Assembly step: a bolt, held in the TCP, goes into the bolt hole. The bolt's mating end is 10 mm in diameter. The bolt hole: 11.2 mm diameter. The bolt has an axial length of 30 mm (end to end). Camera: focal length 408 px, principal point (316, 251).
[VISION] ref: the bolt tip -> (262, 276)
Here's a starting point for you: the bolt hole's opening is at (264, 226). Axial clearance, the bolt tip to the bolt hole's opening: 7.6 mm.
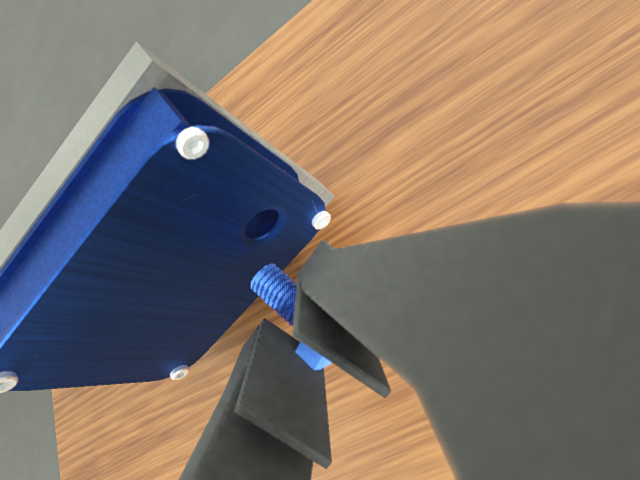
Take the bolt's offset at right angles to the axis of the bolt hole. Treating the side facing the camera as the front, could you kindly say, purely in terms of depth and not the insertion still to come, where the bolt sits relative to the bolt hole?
Behind it

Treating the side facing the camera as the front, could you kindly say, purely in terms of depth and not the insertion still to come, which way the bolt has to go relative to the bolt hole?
Toward the front

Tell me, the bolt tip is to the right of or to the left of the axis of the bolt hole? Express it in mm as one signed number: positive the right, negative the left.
-8.7

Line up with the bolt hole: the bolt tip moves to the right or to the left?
Right

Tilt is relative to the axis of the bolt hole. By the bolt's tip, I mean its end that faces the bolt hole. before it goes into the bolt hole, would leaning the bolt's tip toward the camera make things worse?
yes

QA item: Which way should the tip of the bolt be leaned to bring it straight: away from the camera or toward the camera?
The tip should be leaned 8° away from the camera.

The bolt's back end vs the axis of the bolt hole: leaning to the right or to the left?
Right
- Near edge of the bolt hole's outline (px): (257, 216)
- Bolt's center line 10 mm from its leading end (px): (287, 298)
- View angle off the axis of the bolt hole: 54 deg
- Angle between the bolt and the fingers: 63 deg
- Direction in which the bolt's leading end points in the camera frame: [-0.73, -0.60, 0.33]
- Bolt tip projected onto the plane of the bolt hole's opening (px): (249, 258)
